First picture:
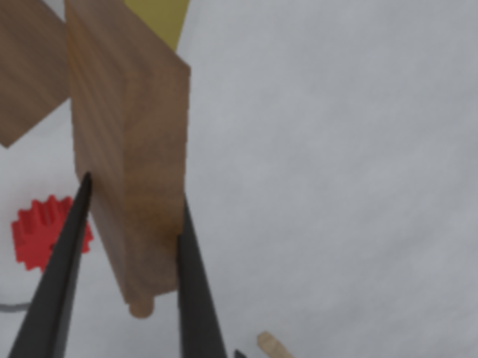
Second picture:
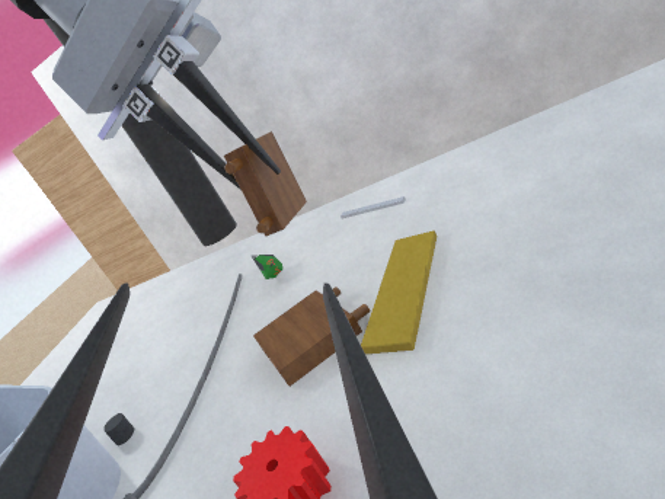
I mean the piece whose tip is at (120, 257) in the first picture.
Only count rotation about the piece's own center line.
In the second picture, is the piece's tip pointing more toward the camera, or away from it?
toward
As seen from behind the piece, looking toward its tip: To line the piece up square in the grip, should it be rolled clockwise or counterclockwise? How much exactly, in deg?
20 degrees clockwise
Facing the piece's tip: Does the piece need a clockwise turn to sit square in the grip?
no
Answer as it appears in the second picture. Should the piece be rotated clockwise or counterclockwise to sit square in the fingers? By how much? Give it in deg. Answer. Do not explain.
20 degrees counterclockwise
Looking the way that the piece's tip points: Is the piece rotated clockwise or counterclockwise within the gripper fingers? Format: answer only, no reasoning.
counterclockwise
